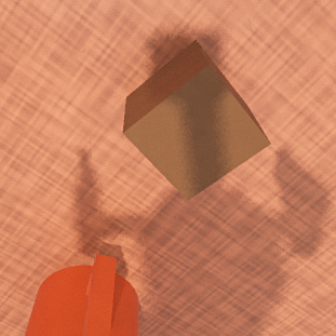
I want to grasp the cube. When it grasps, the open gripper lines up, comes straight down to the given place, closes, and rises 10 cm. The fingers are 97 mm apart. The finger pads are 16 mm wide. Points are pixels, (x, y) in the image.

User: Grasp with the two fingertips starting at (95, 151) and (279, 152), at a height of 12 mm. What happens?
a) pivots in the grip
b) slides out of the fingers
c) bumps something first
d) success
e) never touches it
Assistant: b
